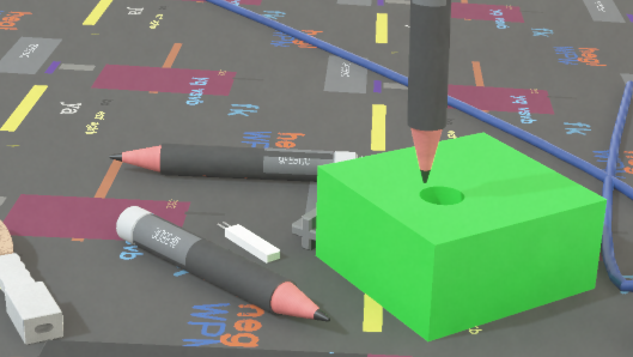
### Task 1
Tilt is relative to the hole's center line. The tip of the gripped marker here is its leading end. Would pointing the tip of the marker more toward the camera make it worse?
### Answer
Yes
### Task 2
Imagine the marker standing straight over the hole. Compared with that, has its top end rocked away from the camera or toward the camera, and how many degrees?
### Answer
Away from the camera, 2 degrees.
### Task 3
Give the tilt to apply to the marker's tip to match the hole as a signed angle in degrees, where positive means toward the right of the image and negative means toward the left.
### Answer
-2°
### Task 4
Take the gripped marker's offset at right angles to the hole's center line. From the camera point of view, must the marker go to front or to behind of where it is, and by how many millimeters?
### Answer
To behind, 5 mm
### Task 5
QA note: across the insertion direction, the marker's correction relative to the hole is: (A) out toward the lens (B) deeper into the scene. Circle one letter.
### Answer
B
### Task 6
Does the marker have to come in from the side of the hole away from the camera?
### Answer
No
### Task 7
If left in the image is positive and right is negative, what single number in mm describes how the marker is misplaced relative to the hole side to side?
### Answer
+6 mm
